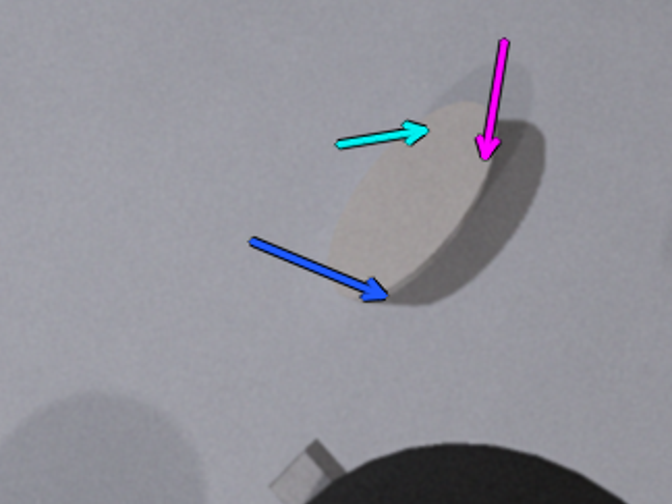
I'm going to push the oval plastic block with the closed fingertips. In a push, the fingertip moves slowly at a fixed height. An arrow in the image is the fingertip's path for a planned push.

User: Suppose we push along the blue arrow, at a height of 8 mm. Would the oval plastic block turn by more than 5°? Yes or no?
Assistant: Yes
